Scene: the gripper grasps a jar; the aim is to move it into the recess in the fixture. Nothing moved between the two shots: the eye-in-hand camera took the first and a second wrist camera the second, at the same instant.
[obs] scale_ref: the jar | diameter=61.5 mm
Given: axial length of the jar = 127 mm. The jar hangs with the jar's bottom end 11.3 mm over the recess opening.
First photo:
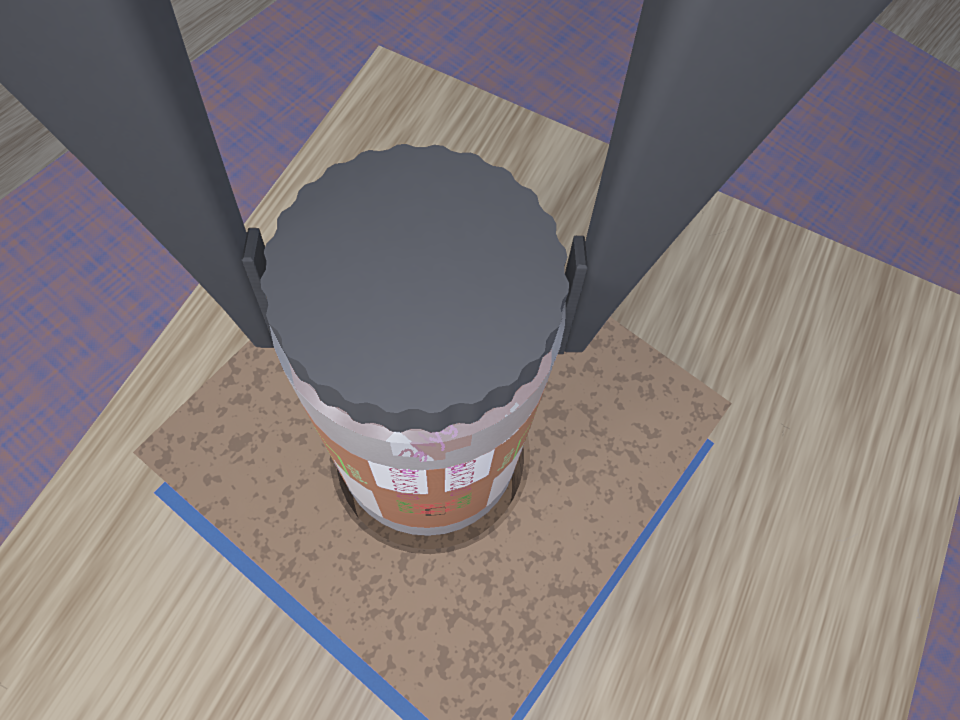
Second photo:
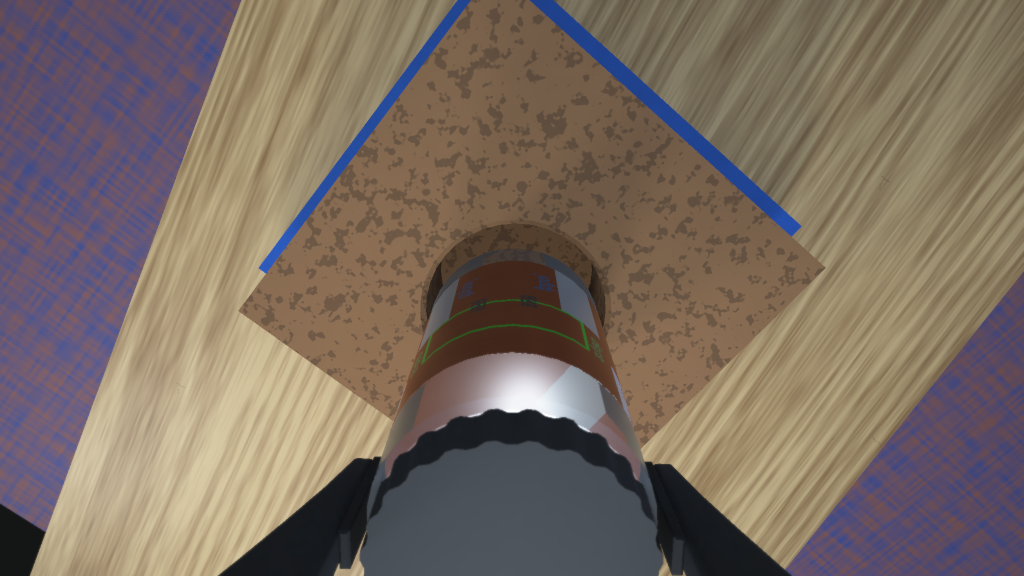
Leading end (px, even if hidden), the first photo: [429, 447]
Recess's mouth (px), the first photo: [430, 451]
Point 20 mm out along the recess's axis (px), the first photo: [429, 436]
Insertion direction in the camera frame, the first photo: [-0.05, 0.38, 0.92]
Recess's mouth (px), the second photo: [515, 313]
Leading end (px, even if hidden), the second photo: [514, 327]
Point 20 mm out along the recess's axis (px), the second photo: [515, 332]
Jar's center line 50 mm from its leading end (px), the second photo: [513, 389]
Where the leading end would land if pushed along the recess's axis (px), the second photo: [514, 316]
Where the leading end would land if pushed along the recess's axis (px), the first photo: [429, 455]
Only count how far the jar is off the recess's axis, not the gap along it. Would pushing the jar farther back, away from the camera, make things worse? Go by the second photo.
Yes
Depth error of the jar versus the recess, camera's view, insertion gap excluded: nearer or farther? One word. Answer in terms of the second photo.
farther
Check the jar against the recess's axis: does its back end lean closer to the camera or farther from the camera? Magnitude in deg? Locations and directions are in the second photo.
0°
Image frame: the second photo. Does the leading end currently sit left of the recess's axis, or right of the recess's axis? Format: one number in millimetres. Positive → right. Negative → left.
-0.4
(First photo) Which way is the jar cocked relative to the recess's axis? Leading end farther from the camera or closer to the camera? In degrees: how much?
0°
